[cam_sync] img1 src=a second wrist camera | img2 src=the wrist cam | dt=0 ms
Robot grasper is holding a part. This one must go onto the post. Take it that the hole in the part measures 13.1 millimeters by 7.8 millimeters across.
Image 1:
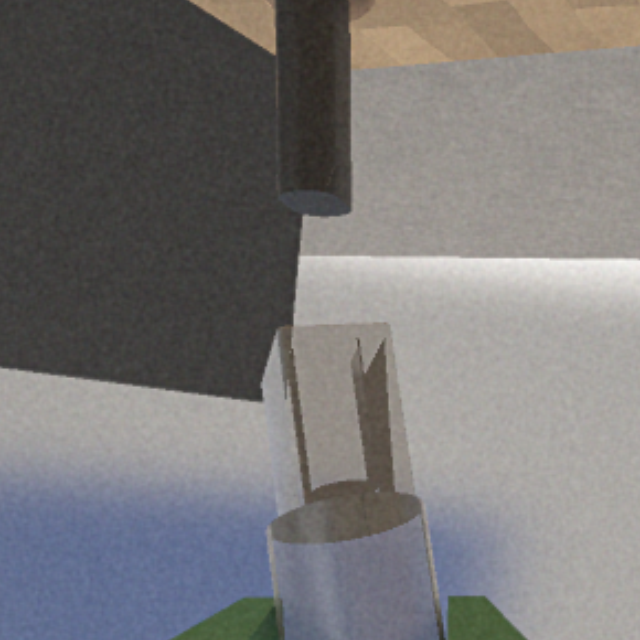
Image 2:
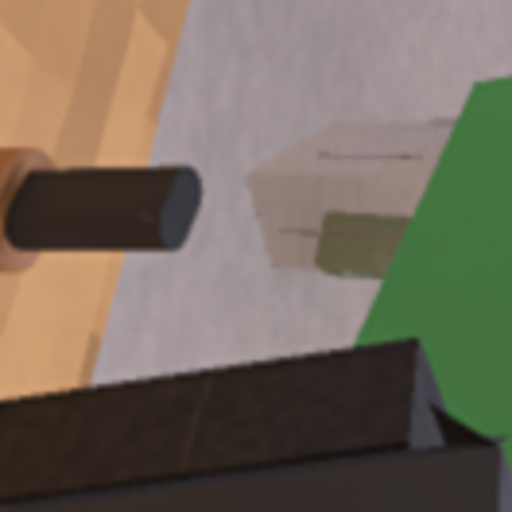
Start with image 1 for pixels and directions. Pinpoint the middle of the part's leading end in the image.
(322, 354)
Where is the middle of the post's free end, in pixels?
(315, 204)
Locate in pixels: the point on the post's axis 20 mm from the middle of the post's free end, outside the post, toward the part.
(317, 380)
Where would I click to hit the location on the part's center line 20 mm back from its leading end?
(344, 518)
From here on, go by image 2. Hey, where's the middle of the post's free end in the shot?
(182, 207)
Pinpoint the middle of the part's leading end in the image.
(305, 193)
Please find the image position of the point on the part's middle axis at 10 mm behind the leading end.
(367, 195)
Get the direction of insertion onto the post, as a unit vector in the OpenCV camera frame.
[-0.95, 0.01, 0.30]
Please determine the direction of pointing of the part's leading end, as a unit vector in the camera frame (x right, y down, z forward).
[-0.83, -0.04, 0.56]
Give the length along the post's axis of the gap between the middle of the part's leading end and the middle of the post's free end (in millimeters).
16.8
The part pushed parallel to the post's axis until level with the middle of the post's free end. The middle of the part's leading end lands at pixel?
(188, 194)
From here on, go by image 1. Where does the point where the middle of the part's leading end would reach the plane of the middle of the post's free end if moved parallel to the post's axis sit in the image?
(320, 209)
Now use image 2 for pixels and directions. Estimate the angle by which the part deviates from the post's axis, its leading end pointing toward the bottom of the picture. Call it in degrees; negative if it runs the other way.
-3
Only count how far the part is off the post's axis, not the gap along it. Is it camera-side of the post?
No.
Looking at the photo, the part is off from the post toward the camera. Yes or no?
No
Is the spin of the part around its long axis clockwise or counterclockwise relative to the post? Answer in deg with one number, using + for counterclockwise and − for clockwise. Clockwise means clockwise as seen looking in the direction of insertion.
-27
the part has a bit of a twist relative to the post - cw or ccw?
cw
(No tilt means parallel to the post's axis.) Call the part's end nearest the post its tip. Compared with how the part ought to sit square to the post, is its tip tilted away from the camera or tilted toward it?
Away from the camera
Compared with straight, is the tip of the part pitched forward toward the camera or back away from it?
The tip is pitched back away from the camera.
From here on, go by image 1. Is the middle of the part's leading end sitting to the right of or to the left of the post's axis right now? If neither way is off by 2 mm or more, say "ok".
ok
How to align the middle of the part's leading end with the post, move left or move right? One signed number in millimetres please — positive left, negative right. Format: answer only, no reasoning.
0.6
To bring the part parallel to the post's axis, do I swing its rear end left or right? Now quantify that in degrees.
7° left
